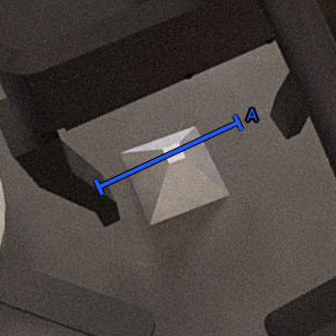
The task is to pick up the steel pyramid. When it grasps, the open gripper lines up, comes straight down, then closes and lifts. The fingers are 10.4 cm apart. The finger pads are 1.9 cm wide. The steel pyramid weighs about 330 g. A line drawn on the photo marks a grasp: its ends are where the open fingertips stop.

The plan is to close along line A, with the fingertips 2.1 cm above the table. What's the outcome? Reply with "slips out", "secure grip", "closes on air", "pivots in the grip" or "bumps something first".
slips out
